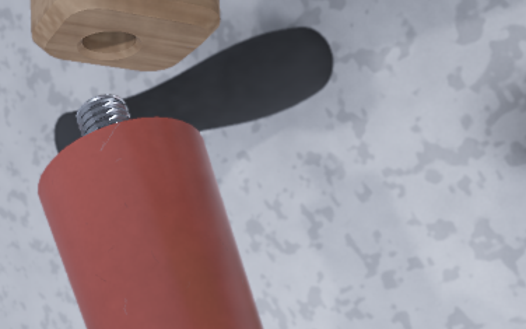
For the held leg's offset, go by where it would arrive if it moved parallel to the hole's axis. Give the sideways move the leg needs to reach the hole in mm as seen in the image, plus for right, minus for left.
+2.3 mm
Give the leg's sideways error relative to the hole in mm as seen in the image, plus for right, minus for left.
-2.3 mm
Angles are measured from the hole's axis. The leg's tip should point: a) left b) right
b
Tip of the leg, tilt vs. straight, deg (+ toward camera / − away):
-15.7°
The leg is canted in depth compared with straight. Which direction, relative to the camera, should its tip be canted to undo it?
Toward the camera
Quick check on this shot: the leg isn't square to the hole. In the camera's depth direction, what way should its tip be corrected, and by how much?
Toward the camera, 15.7°
